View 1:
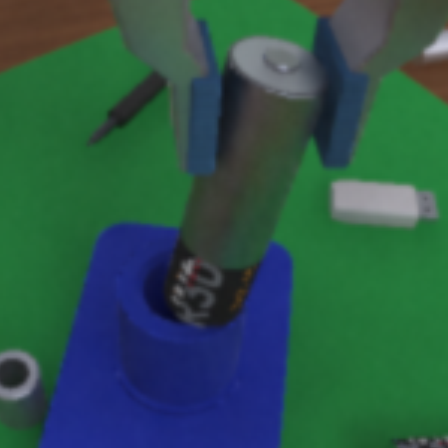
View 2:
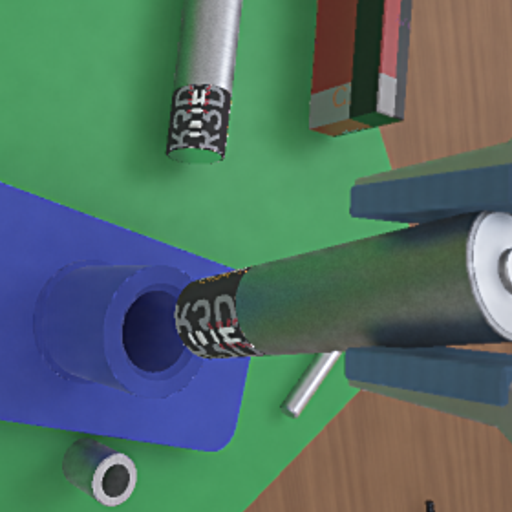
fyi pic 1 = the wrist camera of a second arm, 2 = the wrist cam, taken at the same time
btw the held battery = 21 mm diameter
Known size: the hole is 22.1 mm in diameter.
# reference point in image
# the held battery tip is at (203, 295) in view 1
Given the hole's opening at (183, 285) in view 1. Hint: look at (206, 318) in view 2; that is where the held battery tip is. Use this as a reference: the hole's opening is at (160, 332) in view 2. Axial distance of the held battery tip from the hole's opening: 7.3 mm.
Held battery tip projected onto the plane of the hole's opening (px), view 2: (188, 316)

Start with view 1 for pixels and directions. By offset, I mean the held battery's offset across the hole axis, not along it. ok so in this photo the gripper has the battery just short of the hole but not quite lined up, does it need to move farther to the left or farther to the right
farther to the left

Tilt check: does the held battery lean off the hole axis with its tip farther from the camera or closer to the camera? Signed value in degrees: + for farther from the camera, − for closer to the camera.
-4
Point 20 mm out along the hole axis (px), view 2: (214, 340)
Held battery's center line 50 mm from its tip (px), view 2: (386, 291)

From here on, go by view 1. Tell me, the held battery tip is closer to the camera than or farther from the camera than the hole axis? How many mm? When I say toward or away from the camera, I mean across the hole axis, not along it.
Closer, 8.4 mm
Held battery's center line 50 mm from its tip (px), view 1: (255, 142)
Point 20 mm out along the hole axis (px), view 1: (186, 236)
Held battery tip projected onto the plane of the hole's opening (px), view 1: (202, 312)

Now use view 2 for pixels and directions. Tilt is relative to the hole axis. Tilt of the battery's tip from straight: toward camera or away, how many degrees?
Away, 4°

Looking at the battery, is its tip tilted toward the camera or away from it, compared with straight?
away

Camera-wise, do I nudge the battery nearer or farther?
nearer
